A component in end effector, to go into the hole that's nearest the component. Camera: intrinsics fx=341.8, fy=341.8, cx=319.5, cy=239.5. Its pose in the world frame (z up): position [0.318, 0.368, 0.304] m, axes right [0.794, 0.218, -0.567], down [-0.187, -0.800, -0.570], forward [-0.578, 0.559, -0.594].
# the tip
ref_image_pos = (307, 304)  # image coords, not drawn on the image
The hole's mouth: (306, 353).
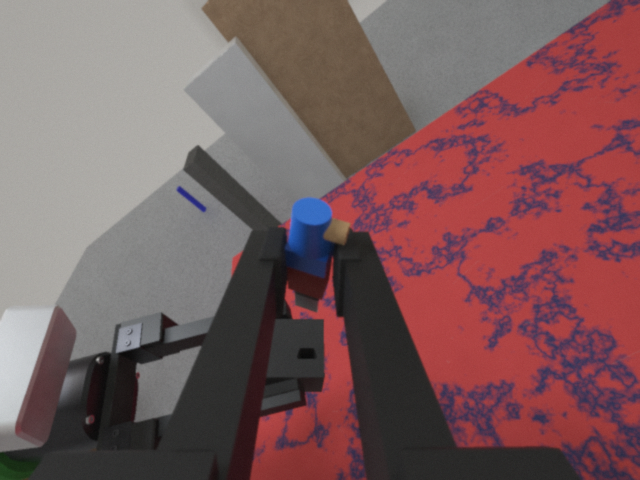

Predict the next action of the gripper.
Turn the component 19.2° counterclockwise, as seen from its back end. Move the component 4.4 mm toward the camera. Then slide it straight in.

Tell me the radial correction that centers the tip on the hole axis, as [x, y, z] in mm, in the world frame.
[0.7, -4.4, -0.5]

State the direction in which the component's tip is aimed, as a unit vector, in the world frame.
[-0.62, 0.00, -0.78]

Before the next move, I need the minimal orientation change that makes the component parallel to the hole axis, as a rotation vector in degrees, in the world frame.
[0, -1, 0]

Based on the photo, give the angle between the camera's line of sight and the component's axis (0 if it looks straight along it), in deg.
23.5°

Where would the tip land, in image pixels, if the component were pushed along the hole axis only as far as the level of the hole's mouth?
(307, 346)
